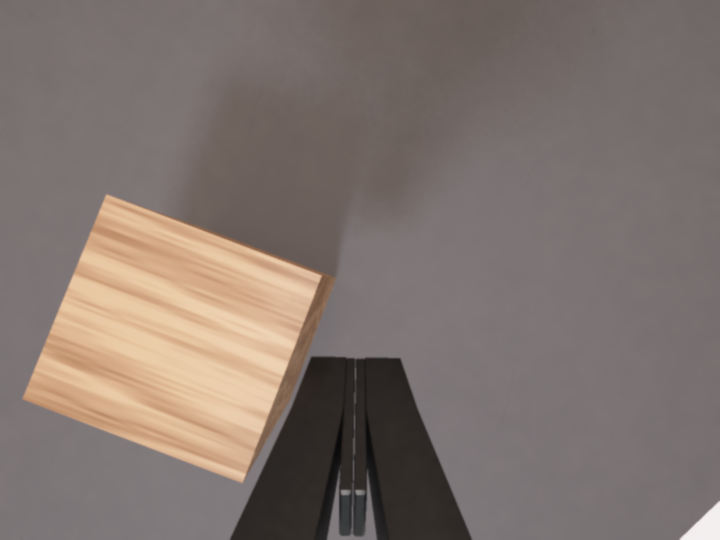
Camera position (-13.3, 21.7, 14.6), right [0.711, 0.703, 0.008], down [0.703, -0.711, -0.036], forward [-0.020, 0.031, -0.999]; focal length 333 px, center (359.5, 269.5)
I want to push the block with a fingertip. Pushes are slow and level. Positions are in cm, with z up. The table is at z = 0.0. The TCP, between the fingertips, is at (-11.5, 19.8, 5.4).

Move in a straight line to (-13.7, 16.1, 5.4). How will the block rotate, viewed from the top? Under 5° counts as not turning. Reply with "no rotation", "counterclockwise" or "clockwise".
clockwise

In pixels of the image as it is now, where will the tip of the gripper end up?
(203, 418)

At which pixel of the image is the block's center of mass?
(220, 322)

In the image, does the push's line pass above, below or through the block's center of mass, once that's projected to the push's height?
Below it
